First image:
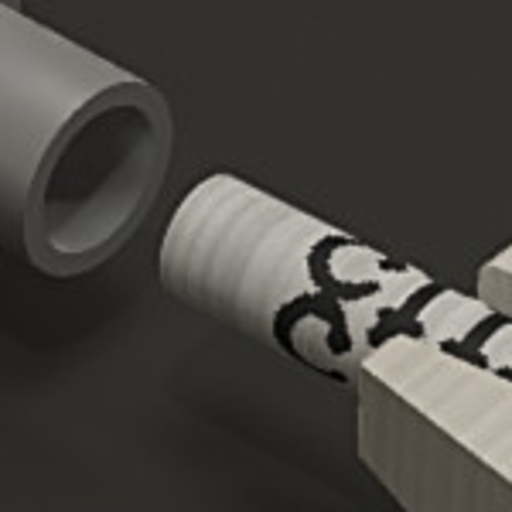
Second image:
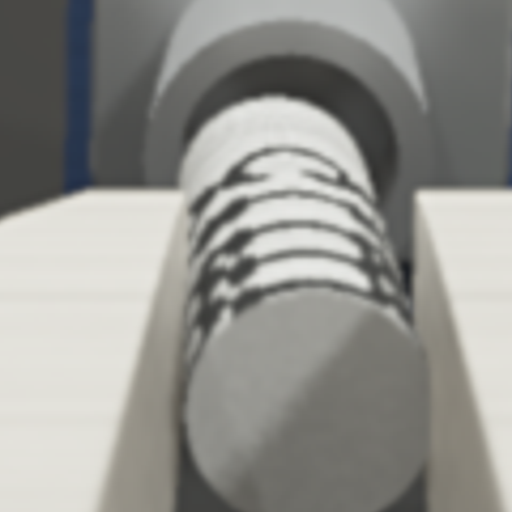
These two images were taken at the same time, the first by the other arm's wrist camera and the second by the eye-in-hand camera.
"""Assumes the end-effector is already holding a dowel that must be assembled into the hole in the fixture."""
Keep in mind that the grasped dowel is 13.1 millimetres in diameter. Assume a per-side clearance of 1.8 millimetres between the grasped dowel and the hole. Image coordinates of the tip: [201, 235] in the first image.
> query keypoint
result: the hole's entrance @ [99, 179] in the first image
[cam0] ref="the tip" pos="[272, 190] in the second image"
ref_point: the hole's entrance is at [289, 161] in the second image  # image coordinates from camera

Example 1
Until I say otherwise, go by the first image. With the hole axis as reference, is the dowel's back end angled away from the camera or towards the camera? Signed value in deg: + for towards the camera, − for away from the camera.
-2
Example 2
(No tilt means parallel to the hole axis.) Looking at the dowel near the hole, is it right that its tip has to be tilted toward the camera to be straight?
No
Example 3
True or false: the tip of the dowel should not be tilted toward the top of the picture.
False
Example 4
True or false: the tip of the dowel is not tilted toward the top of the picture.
True
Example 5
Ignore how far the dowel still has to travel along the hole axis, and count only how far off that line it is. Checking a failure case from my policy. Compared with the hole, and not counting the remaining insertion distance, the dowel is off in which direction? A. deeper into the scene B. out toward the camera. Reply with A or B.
B
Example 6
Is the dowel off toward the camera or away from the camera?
toward the camera
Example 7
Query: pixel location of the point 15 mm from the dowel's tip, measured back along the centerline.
[321, 297]
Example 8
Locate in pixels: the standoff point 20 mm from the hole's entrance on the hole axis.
[244, 262]
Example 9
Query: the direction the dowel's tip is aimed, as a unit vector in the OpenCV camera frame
[-0.78, -0.39, 0.49]
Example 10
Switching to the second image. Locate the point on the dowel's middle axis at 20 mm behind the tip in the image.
[286, 267]
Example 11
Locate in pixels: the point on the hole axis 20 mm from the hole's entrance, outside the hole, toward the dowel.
[287, 228]
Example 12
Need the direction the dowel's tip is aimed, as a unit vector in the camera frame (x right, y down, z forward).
[-0.05, -0.16, 0.99]
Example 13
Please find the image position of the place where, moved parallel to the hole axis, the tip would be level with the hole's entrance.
[274, 141]
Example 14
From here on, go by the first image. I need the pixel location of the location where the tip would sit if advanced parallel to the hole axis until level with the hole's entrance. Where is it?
[91, 172]
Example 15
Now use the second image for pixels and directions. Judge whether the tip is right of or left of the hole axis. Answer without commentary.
left
